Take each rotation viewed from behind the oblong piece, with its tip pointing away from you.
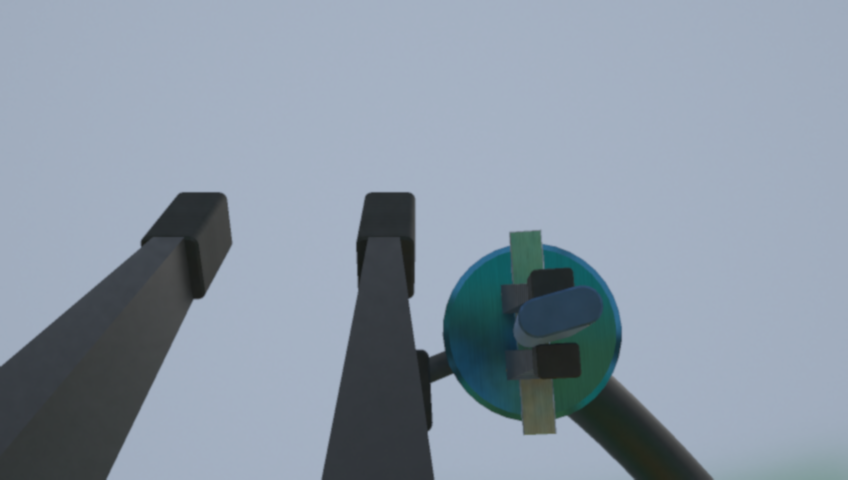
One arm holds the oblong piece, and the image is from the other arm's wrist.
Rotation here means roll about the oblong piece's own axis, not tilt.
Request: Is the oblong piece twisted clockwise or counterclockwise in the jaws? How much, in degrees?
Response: 13° clockwise
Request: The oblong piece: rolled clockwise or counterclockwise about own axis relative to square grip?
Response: clockwise
